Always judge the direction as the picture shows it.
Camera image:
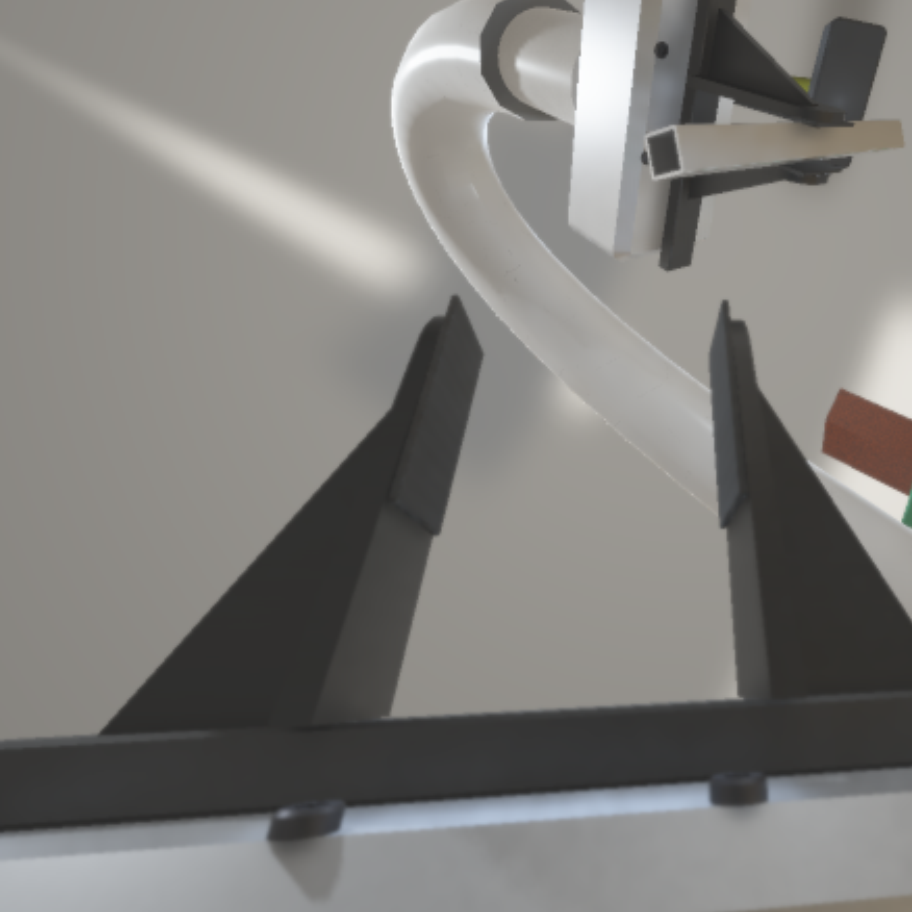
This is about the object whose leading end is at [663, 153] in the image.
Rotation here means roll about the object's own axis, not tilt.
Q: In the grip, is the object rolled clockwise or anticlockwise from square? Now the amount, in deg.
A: anticlockwise, 27 degrees
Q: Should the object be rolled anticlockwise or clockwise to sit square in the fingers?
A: clockwise
